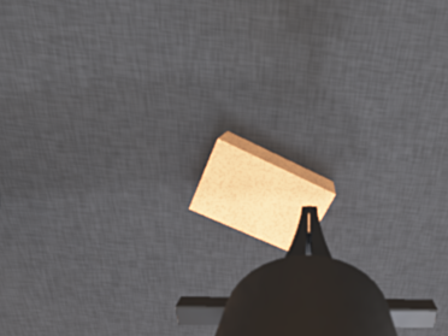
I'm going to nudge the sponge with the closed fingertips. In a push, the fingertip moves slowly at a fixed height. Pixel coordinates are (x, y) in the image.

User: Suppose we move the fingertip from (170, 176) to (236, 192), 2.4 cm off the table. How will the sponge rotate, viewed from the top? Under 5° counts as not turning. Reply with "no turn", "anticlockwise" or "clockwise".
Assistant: no turn
